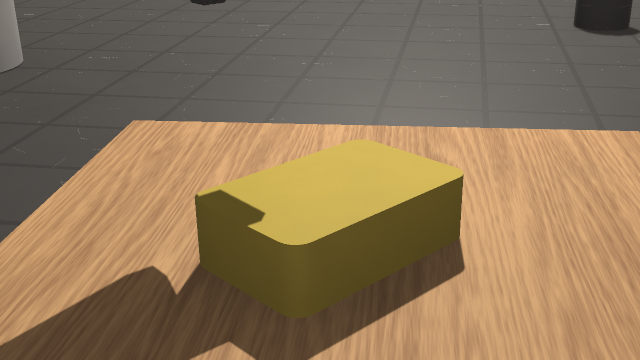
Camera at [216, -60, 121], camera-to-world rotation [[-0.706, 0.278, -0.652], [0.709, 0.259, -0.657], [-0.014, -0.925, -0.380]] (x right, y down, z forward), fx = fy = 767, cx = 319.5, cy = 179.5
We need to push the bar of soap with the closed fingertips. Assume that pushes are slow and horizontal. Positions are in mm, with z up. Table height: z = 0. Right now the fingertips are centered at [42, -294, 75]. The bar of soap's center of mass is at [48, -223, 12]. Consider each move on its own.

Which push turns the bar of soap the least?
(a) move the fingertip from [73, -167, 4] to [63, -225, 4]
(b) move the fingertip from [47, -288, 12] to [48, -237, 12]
(b)

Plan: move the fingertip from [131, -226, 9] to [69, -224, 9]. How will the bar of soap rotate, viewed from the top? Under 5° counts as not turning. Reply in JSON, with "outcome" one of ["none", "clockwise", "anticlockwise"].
{"outcome": "none"}

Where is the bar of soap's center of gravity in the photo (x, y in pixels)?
[333, 216]

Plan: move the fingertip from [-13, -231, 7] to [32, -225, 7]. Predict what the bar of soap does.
It slides along with almost no turn.

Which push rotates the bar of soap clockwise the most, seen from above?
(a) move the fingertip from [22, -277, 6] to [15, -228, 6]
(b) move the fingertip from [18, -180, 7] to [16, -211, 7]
(a)

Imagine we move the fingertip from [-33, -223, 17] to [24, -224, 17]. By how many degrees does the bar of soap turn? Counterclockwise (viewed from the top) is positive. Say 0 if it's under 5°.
0

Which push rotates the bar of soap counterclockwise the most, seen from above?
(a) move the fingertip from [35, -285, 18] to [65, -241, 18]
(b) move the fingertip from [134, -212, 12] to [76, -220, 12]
(a)

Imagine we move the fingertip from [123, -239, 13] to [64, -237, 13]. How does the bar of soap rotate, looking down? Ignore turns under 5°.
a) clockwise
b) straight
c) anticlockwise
a
